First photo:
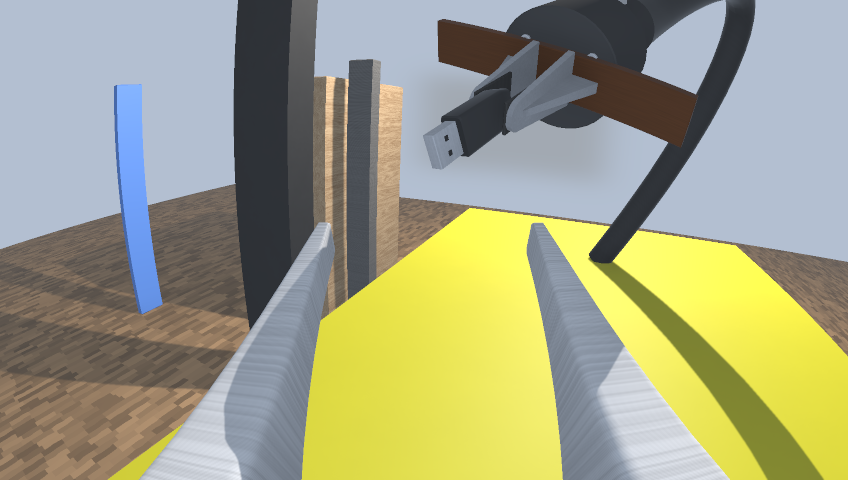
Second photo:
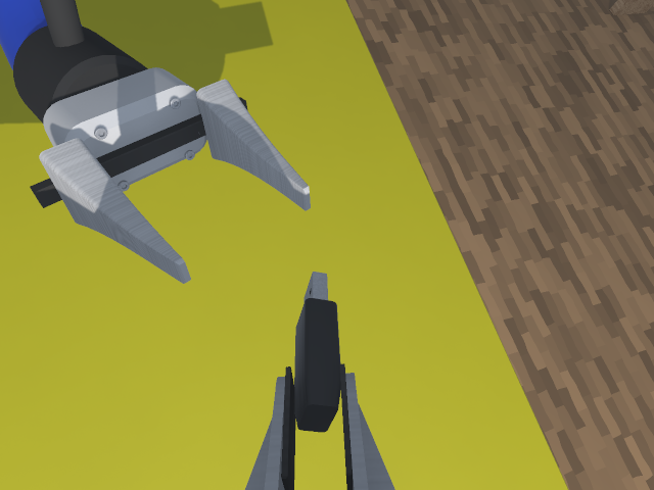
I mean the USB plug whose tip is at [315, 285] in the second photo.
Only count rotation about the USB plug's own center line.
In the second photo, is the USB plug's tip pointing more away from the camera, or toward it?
away

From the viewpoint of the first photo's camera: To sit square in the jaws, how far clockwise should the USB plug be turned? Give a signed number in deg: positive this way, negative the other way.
+18

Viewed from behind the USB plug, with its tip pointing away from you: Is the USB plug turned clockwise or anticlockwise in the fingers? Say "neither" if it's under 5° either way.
clockwise

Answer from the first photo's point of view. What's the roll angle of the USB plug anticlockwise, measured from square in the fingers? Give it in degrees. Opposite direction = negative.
+18

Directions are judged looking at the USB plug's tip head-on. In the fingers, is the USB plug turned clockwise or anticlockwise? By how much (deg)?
18° anticlockwise
